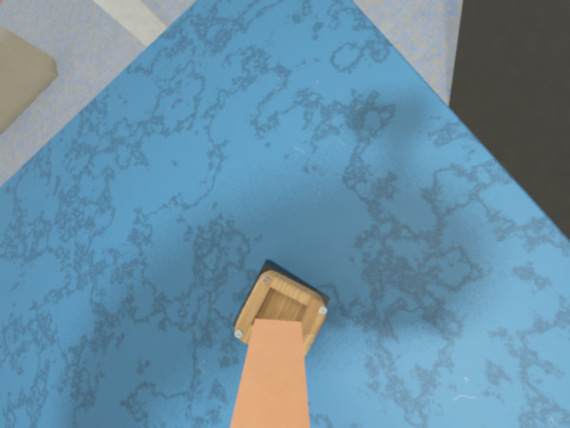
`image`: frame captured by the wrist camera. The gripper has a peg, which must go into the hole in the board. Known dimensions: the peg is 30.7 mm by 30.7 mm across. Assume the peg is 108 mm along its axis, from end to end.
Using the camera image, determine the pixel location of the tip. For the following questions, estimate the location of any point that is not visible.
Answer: [276, 340]
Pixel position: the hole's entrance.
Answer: [279, 315]
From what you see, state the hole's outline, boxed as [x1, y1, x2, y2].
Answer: [251, 287, 307, 343]
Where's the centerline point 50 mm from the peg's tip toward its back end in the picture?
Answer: [272, 396]
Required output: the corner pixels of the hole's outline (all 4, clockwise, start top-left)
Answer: [270, 287], [307, 306], [288, 343], [251, 324]
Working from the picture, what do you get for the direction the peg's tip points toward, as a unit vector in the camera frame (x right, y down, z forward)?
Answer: [0.01, -0.14, 0.99]
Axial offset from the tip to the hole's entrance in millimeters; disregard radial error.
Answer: 39.1 mm
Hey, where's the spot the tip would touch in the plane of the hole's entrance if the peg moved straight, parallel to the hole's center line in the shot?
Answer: [277, 320]
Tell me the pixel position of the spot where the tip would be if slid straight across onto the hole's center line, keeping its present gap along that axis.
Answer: [278, 335]
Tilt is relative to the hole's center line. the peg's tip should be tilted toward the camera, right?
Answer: no
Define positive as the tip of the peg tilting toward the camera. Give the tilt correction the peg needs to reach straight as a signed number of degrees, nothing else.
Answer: -8
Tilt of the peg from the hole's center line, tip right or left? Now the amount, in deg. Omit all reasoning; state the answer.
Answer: 0°
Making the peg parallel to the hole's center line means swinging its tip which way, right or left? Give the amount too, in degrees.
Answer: 0°
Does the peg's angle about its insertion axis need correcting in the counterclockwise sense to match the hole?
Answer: No.
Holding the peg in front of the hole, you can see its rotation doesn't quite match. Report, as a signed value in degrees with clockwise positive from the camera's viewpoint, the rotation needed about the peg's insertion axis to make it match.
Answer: +23 degrees
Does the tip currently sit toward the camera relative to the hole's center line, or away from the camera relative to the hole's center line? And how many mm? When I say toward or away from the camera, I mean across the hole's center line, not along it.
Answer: Away, 3.4 mm
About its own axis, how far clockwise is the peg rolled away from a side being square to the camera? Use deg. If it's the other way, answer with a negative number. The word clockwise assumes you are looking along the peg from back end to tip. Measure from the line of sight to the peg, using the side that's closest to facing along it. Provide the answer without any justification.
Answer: 0
